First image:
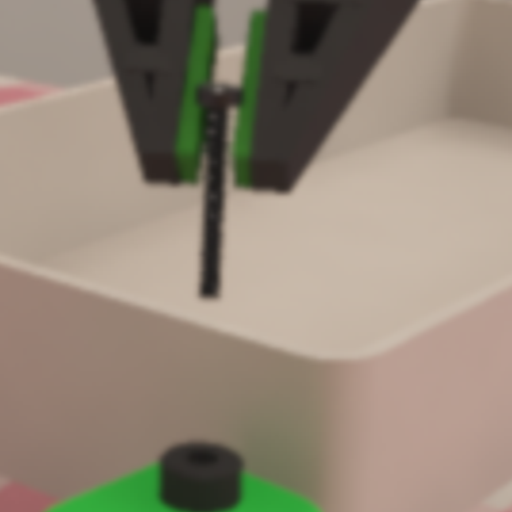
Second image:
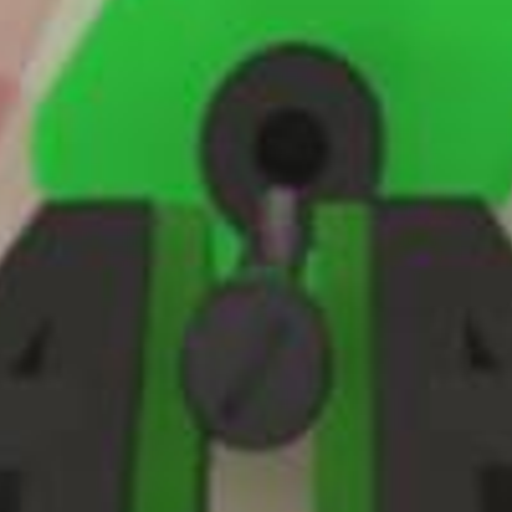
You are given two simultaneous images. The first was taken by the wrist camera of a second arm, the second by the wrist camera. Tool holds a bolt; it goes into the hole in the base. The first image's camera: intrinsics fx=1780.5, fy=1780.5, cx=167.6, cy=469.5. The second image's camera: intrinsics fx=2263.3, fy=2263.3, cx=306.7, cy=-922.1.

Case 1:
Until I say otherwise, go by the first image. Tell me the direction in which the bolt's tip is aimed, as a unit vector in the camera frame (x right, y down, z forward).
[-0.04, 0.94, 0.35]

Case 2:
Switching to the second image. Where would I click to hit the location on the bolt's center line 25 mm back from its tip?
(255, 364)

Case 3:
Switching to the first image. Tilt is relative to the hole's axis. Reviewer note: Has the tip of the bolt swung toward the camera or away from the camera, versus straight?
The tip has swung 5° toward the camera.

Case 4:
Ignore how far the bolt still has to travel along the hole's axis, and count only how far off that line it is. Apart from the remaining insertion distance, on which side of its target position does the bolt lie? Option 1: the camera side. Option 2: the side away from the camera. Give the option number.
2

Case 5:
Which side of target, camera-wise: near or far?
Far.

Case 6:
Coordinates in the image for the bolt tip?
(209, 297)

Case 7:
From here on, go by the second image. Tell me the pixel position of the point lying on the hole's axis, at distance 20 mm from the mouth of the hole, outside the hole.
(276, 183)

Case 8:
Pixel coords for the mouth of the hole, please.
(291, 148)

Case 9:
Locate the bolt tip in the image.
(279, 221)

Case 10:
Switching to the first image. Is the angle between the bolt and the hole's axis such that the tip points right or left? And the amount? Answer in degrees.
0 deg

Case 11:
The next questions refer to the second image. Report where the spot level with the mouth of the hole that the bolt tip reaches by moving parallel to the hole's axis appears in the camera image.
(294, 179)

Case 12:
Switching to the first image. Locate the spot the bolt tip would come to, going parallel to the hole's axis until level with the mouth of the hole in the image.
(202, 452)

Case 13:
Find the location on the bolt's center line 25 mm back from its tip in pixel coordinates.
(219, 89)

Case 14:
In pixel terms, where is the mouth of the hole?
(201, 457)

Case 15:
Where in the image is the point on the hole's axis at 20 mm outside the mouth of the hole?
(208, 308)
